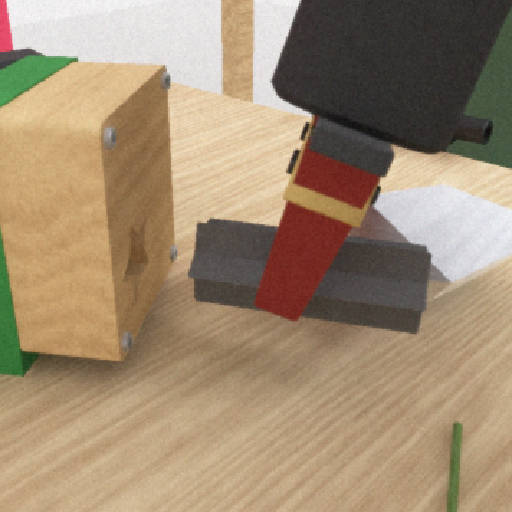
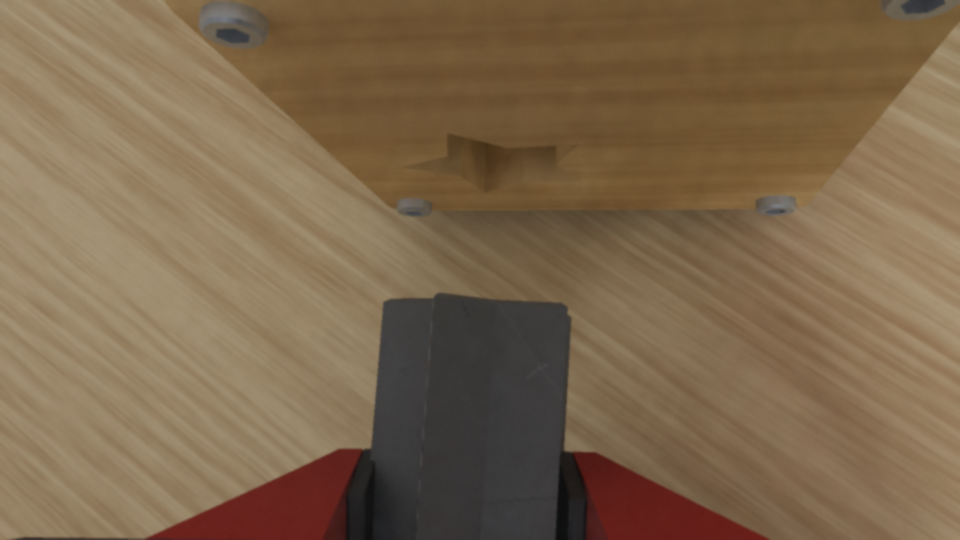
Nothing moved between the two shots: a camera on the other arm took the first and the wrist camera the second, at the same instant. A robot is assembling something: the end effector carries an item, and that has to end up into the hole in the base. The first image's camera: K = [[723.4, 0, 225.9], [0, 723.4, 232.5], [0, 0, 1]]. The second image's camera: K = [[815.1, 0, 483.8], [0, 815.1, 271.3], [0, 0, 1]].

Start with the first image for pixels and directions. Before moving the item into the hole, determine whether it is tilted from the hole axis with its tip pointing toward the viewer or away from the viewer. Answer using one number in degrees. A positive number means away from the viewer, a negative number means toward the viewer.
1
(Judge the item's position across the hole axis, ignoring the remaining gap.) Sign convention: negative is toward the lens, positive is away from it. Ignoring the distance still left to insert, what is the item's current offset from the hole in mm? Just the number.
-2.1
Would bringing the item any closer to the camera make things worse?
Yes
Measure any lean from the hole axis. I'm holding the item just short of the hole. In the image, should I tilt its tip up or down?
Down
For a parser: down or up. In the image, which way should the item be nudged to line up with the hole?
down
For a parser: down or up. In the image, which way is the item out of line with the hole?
up
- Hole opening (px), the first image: [137, 258]
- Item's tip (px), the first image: [198, 256]
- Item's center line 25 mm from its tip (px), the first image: [275, 266]
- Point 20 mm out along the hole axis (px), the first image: [196, 262]
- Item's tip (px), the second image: [485, 303]
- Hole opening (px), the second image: [499, 166]
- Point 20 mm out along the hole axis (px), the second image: [494, 299]
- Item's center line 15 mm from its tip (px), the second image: [477, 411]
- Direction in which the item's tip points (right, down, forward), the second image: [0.07, -0.99, 0.12]
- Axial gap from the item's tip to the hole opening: 21.0 mm
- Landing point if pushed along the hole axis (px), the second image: [490, 159]
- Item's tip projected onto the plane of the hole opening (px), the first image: [135, 251]
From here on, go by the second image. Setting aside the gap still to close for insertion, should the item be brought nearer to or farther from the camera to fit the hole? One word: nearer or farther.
farther
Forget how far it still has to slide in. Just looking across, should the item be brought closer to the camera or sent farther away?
farther away
